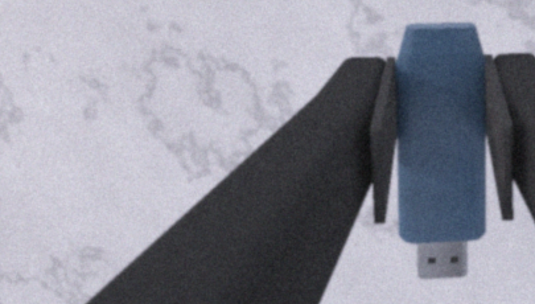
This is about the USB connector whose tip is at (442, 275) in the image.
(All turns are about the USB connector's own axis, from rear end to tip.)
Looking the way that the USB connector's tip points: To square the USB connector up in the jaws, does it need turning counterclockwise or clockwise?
clockwise
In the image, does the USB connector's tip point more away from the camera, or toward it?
away
